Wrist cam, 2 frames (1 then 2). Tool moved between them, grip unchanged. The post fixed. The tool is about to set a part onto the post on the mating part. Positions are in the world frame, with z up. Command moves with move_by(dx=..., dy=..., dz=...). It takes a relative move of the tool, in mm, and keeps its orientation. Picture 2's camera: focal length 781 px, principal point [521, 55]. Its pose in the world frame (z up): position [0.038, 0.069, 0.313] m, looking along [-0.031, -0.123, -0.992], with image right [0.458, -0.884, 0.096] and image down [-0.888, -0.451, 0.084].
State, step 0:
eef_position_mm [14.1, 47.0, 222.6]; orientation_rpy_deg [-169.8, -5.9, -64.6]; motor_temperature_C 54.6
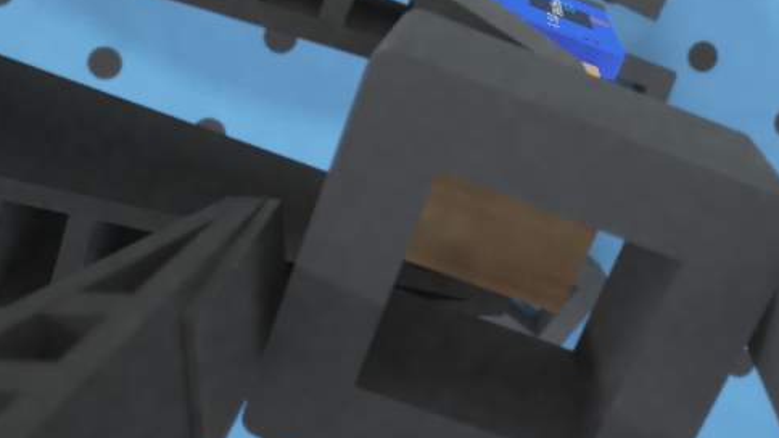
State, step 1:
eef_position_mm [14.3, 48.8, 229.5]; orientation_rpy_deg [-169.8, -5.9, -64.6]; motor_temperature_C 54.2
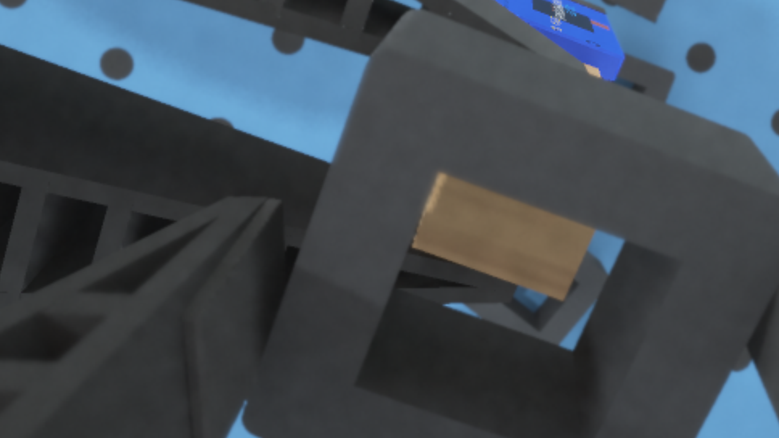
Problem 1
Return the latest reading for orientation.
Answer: [-169.8, -5.9, -64.6]
